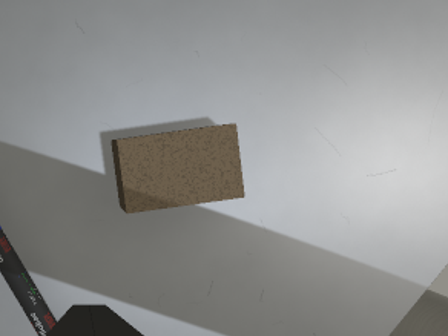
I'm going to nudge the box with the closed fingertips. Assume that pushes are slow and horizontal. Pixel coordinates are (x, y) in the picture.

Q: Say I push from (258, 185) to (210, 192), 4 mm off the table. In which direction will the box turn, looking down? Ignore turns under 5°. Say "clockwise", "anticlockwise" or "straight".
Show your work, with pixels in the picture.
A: In the picture, it goes mostly left.
The center of mass is at (174, 167). Projected to the push's height, it's at (169, 166).
The push's line passes below the center of mass.
Pushing left, below the center of mass, turns it clockwise.
Answer: clockwise
